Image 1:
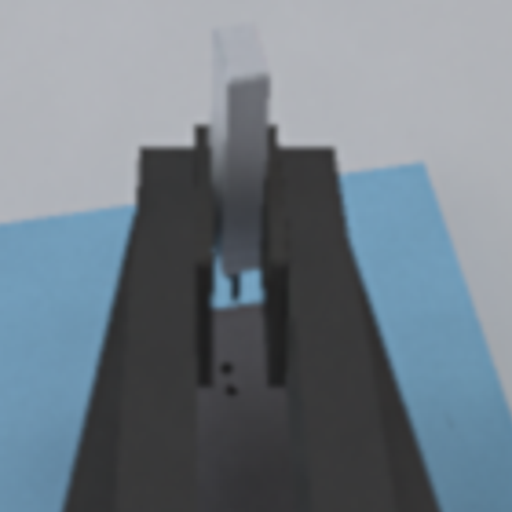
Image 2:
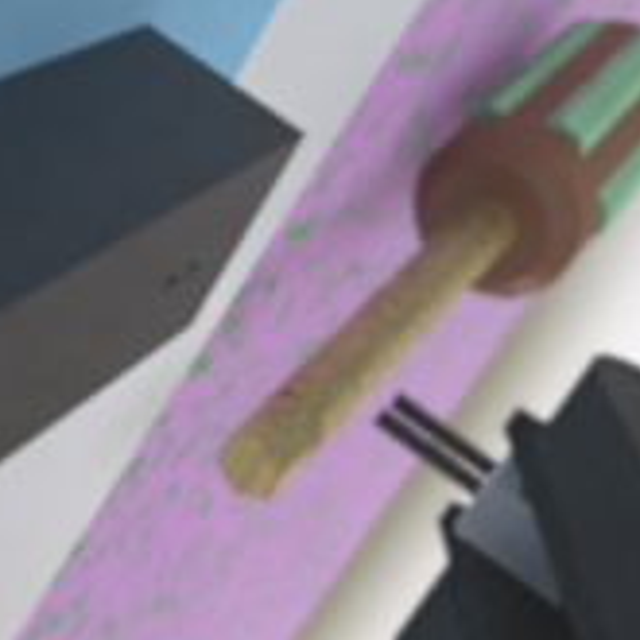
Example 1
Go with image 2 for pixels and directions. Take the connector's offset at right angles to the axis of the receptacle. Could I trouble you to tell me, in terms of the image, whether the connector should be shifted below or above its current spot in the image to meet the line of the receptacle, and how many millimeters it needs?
Below, 0.6 mm

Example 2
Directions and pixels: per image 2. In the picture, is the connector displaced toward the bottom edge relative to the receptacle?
No

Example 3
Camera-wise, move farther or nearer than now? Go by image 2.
Nearer

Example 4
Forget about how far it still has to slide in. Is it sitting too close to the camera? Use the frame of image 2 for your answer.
No
